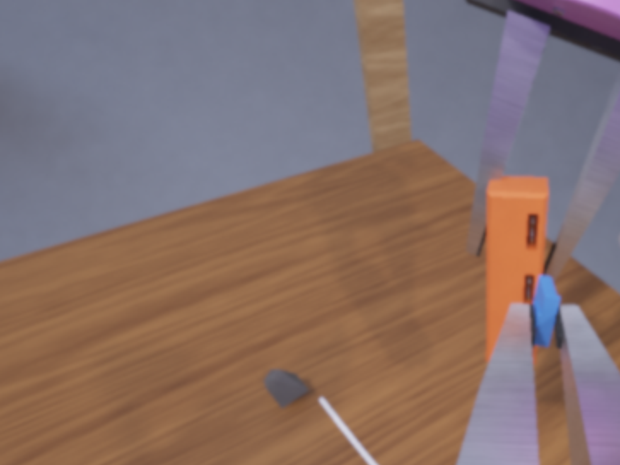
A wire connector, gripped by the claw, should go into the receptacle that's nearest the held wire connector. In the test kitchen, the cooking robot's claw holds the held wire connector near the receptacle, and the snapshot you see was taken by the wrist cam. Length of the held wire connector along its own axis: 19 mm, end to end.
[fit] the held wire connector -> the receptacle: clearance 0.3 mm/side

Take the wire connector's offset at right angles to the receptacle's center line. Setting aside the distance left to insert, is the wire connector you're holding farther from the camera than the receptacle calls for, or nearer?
Farther
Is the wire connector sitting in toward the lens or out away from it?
out
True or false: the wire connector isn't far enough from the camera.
False
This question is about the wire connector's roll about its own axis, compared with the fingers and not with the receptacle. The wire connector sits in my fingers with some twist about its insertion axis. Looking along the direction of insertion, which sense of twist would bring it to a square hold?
Counterclockwise
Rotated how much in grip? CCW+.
-8.2°
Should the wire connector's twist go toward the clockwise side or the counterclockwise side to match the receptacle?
counterclockwise
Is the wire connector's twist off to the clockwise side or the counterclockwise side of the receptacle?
clockwise
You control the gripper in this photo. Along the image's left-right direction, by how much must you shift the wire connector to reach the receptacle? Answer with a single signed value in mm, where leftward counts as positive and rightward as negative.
+3.2 mm
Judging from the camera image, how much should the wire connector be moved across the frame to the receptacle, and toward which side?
3.2 mm toward the left
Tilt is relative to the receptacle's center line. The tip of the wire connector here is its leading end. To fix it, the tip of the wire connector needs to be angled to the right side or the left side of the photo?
It needs to be angled to the right side.
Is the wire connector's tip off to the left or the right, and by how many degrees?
The left, 5.8°
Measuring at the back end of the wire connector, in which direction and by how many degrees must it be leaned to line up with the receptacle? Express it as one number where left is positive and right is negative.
+5.8°
